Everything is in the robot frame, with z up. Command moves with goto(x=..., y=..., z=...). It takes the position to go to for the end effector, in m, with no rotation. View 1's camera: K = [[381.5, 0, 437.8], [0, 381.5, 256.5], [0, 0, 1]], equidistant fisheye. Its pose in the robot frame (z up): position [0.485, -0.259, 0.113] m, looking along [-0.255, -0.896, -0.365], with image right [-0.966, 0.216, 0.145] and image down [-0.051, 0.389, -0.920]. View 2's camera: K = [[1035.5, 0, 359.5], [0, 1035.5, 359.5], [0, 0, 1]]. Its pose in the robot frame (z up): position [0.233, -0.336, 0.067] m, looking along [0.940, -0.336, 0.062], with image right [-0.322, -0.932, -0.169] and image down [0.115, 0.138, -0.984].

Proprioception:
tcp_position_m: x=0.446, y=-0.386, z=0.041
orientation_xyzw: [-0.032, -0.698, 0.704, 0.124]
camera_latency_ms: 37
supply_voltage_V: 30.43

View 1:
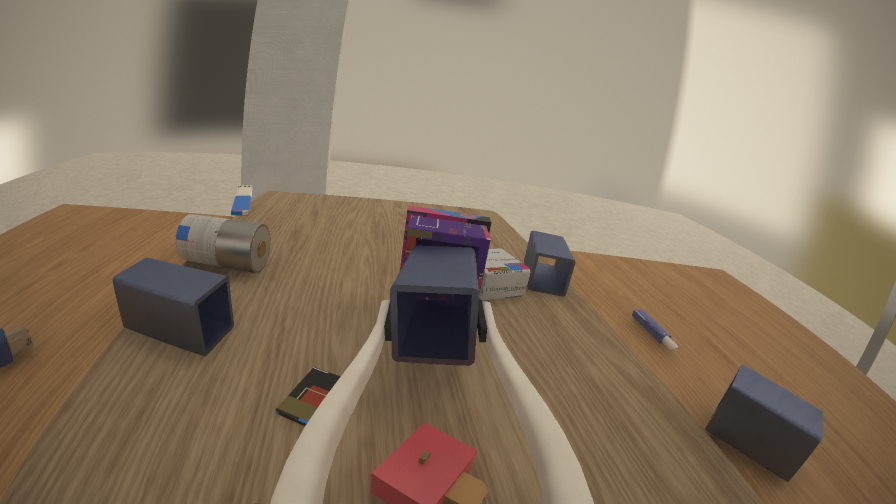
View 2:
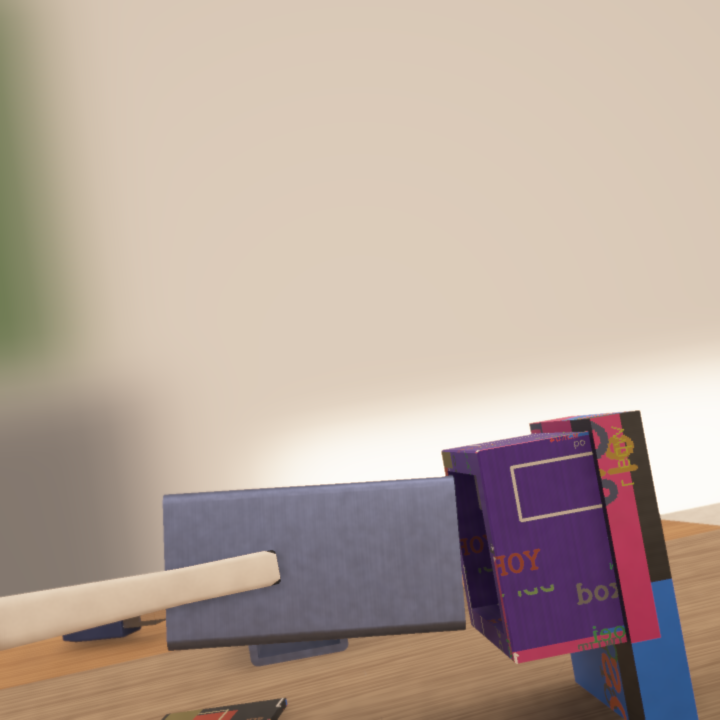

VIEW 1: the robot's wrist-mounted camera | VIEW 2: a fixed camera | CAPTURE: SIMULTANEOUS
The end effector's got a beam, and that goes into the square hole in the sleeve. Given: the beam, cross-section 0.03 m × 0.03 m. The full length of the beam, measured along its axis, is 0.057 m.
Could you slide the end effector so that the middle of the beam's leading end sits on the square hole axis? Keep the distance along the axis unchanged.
goto(x=0.446, y=-0.386, z=0.041)
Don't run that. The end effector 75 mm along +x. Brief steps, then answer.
Now at x=0.446, y=-0.386, z=0.041
Move by x=0.075, y=0.000, z=0.000
x: 0.446 + 0.075 = 0.521
y: -0.386 + 0.000 = -0.386
z: 0.041 + 0.000 = 0.041
=> goto(x=0.521, y=-0.386, z=0.041)
